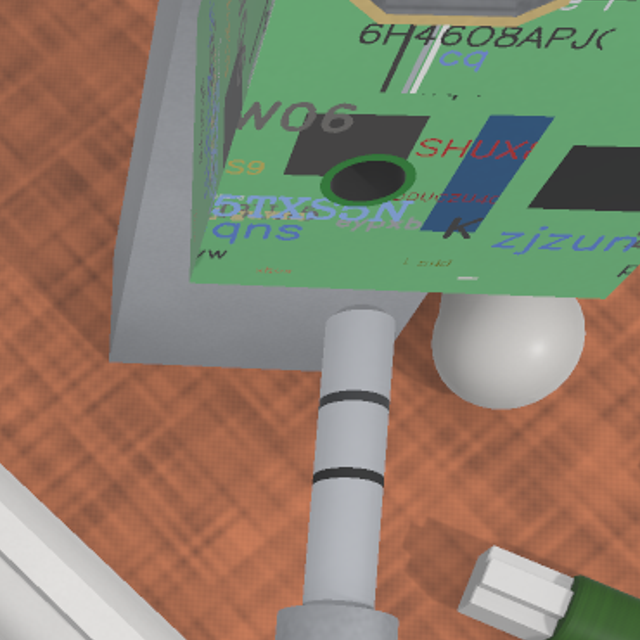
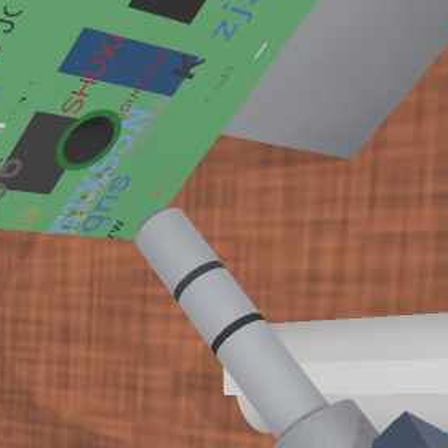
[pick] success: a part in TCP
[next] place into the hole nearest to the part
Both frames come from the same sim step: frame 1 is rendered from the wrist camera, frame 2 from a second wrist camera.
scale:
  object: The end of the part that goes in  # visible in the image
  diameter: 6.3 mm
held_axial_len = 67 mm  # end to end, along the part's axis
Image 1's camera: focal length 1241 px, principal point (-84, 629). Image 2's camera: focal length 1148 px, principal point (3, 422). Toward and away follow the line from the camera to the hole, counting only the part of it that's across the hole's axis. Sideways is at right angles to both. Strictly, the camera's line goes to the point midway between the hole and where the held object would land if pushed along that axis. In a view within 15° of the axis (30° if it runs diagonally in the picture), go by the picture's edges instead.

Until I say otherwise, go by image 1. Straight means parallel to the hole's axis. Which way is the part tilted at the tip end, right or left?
Right

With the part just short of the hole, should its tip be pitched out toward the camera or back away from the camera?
Back away from the camera

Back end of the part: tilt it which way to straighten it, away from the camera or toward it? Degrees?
Toward the camera, 2.2°

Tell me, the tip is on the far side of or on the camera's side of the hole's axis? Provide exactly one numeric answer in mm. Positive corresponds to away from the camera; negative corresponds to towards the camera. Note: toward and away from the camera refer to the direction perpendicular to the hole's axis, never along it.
0.9

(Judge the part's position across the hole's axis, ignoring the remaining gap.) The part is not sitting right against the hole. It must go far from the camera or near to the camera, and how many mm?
Near to the camera, by 0.9 mm.

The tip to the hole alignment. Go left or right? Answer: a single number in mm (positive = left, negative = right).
-0.7

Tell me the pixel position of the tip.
(361, 314)

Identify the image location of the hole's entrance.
(367, 181)

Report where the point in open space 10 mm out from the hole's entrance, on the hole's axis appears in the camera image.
(368, 273)

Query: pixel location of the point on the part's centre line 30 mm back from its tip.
(337, 617)

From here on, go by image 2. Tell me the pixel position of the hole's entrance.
(88, 140)

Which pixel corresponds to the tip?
(154, 222)

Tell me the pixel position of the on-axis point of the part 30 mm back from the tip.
(310, 432)

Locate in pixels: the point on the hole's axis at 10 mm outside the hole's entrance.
(133, 196)

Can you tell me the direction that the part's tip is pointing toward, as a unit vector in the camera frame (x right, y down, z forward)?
[-0.48, -0.79, 0.39]

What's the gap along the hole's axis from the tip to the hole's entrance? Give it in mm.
13.8 mm

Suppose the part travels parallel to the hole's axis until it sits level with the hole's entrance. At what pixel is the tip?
(93, 144)

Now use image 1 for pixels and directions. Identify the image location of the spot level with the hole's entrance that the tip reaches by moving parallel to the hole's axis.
(360, 187)
